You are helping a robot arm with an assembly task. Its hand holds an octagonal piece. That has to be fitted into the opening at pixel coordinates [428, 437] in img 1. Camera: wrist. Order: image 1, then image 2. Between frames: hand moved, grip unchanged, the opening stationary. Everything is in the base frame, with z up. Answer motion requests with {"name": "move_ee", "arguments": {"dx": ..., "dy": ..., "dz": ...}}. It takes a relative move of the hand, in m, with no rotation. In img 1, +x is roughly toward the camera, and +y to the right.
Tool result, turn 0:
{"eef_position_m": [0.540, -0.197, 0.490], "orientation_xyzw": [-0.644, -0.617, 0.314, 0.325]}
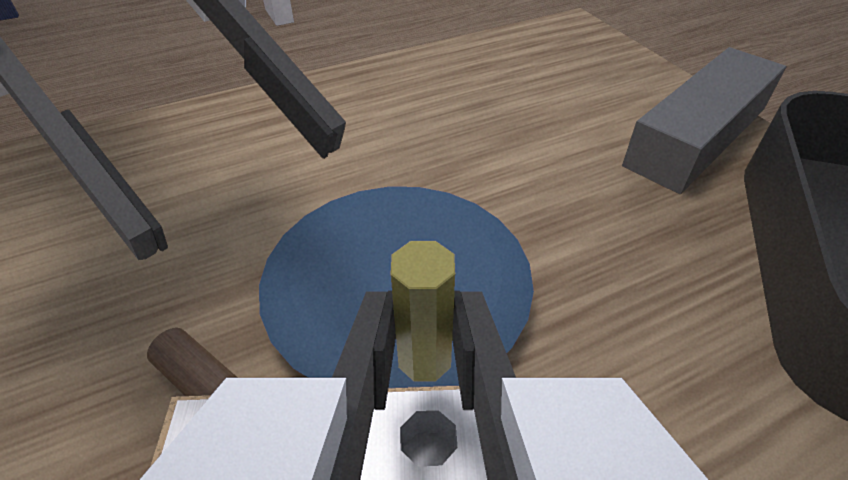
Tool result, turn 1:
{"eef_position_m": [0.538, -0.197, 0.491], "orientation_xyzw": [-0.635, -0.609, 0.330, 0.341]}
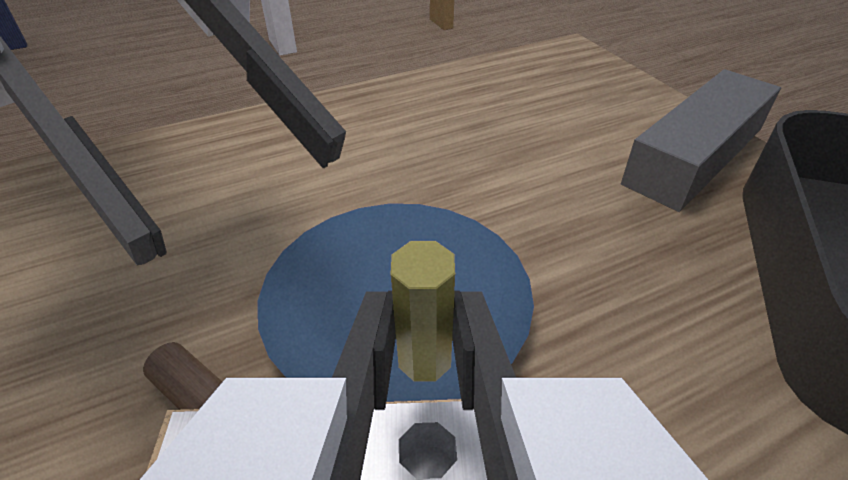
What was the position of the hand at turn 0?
[0.540, -0.197, 0.490]

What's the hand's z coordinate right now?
0.491

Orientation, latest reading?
[-0.635, -0.609, 0.330, 0.341]
